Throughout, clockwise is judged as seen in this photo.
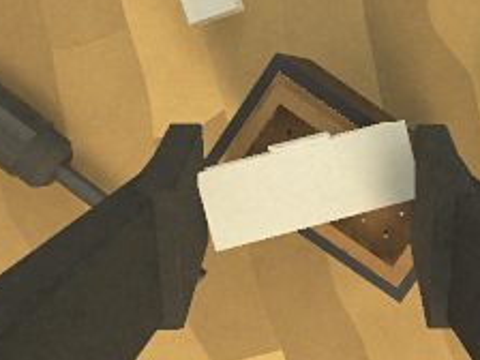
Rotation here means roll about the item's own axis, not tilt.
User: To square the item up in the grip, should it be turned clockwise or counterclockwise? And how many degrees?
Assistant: 14.4 deg clockwise

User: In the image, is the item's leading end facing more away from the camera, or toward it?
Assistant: Away

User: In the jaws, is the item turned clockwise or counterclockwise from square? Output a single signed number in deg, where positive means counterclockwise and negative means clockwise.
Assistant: 14.4
